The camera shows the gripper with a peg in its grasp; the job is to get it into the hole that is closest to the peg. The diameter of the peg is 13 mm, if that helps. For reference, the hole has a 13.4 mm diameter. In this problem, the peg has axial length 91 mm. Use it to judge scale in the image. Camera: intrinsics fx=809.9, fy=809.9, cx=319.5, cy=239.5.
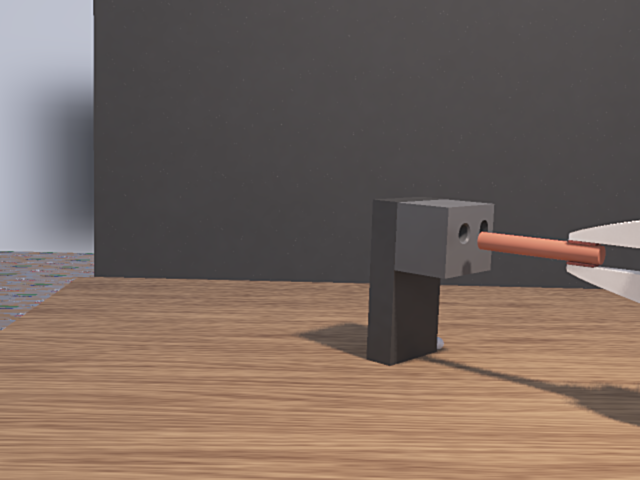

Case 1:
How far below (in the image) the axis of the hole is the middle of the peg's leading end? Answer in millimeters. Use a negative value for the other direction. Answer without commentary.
+3.9
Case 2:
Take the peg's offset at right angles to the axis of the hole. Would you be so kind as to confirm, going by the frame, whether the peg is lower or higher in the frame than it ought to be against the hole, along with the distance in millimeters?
Lower, 3.9 mm
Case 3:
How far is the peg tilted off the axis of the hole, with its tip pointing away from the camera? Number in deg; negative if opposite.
-3
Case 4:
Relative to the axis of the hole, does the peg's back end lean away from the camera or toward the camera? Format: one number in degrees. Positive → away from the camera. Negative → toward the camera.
+3
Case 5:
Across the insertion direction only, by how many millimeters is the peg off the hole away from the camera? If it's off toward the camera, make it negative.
+2.7 mm
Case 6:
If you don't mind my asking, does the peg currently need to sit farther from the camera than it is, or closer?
closer
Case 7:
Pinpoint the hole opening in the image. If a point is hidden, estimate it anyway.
(464, 233)
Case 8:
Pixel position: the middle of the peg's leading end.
(481, 240)
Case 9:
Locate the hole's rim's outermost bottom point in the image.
(463, 242)
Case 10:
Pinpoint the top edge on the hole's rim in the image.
(465, 224)
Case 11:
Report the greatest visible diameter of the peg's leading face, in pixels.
17 px
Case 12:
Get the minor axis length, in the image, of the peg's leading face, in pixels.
8 px
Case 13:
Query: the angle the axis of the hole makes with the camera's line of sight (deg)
58°
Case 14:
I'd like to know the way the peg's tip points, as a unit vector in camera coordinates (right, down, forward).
[-0.77, -0.11, 0.63]
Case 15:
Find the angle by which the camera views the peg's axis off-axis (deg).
62°
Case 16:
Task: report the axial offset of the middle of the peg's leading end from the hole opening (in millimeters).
14.0 mm
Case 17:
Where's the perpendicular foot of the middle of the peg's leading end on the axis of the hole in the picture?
(480, 235)
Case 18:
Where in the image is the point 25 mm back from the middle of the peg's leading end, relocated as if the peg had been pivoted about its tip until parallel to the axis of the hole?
(511, 244)
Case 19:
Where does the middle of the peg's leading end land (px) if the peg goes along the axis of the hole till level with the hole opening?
(465, 238)
